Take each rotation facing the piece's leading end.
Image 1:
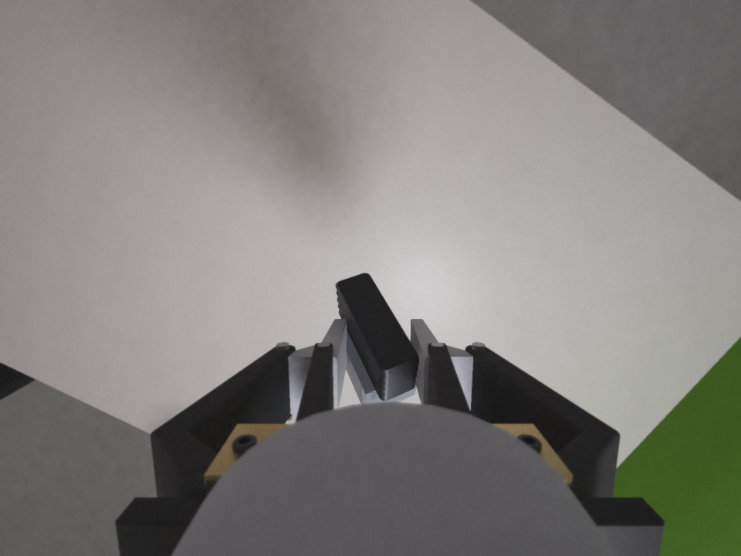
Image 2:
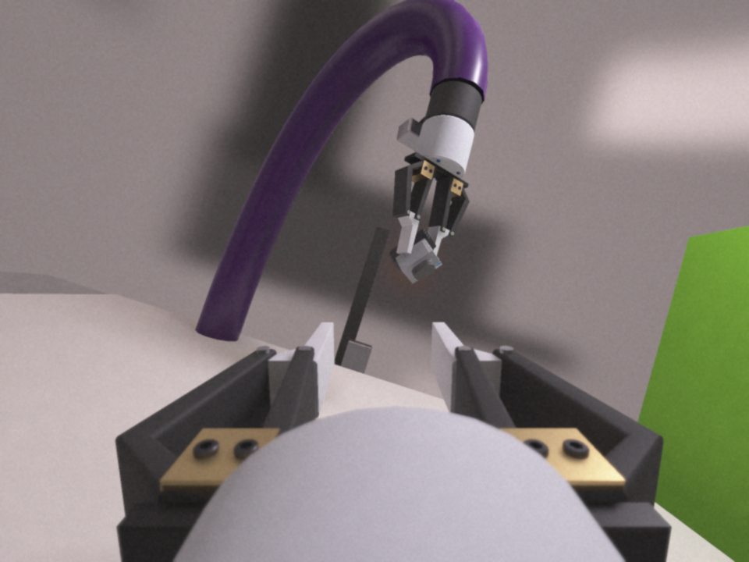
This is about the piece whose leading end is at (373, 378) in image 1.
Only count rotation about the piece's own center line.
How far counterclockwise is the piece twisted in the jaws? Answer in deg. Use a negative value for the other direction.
-24.4

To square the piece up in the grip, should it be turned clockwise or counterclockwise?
counterclockwise
